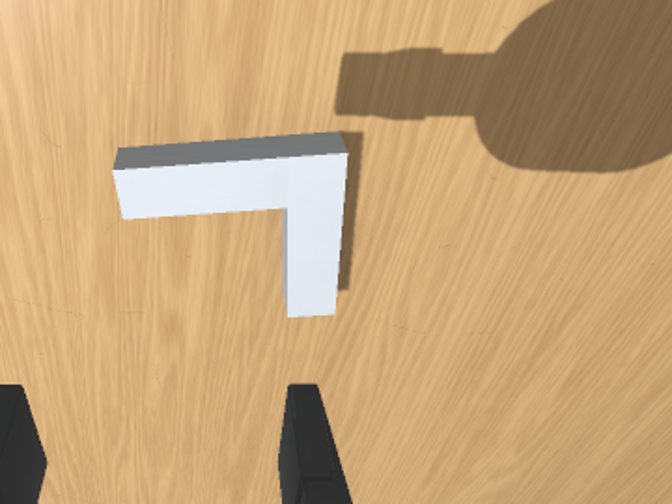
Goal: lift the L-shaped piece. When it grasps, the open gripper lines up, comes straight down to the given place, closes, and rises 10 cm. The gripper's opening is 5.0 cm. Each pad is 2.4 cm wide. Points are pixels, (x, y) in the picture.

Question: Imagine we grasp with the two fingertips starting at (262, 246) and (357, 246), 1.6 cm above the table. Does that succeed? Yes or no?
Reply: Yes
